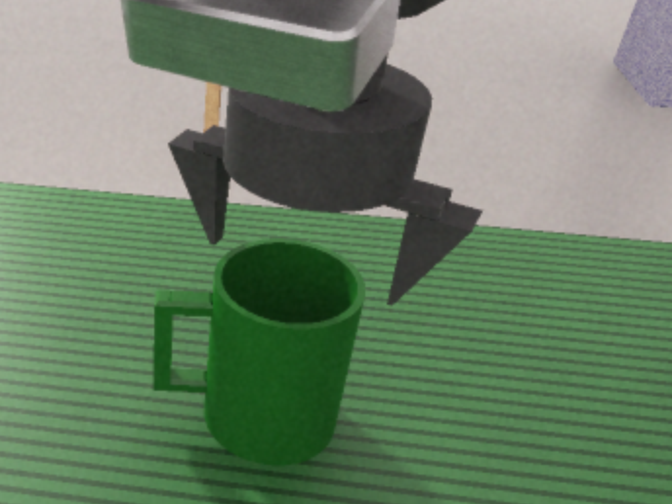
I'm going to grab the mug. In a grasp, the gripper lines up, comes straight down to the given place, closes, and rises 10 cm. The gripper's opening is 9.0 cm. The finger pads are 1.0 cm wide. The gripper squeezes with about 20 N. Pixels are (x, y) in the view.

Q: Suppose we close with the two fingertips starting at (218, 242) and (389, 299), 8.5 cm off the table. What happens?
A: It's held firmly, and lifts cleanly.
